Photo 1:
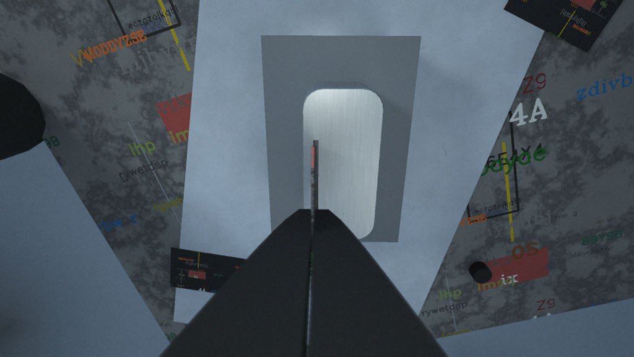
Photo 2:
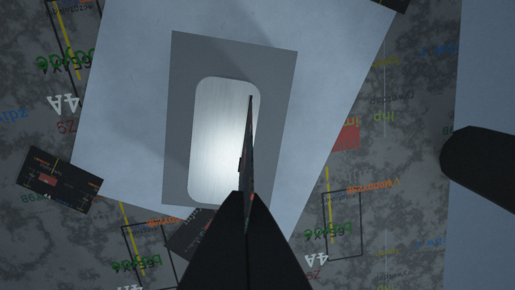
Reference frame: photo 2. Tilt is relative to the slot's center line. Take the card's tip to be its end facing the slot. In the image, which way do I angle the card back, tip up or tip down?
Tip down

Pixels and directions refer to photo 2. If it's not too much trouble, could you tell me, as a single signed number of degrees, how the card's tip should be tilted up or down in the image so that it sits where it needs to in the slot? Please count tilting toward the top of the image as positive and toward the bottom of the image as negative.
-15°

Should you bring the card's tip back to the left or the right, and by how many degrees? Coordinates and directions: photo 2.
The left, 2°

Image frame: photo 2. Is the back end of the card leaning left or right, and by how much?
Left, 2°

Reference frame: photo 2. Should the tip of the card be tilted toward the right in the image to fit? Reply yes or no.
no
